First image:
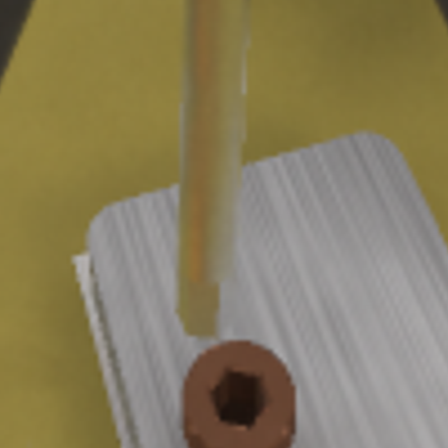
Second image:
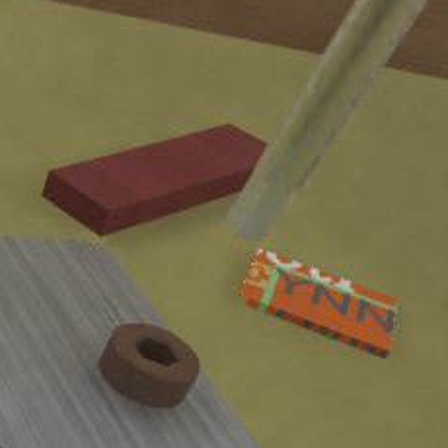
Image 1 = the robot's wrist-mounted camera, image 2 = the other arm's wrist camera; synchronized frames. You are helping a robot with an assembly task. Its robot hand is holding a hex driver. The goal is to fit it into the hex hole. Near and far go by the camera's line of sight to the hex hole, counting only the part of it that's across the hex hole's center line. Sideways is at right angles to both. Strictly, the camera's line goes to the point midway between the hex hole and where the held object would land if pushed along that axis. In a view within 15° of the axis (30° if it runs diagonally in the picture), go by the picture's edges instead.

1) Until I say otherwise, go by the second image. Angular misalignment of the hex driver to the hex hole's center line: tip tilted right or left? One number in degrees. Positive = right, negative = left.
-2
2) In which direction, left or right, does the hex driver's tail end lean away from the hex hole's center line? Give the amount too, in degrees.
right, 2 deg
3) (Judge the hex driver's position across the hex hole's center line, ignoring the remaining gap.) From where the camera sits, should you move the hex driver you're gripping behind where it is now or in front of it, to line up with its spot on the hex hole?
In front
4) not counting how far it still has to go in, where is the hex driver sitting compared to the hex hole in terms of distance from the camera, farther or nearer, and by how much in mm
farther, 4 mm
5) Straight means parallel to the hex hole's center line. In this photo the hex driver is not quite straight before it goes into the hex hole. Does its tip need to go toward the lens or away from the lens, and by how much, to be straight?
Toward the lens, 9°
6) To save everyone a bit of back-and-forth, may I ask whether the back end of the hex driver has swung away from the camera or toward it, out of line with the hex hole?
Toward
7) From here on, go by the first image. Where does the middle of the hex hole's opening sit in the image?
(238, 395)
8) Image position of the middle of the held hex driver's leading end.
(205, 317)
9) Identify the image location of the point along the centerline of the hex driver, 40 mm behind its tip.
(213, 64)
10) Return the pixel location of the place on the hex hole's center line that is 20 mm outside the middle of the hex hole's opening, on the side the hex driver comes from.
(240, 313)
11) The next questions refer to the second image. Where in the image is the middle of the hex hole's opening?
(157, 349)
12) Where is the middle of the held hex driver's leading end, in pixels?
(245, 227)
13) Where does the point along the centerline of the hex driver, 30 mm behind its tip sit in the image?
(357, 53)
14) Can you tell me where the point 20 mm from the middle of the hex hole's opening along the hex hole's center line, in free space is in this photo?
(211, 251)
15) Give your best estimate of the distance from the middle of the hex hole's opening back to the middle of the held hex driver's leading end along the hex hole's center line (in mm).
24 mm
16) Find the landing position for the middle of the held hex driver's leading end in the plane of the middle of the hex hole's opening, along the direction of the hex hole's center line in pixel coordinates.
(178, 346)
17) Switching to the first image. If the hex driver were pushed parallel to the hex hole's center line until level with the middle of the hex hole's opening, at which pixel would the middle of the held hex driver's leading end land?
(206, 416)
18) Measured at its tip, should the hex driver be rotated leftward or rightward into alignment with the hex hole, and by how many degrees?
Rightward, 2°
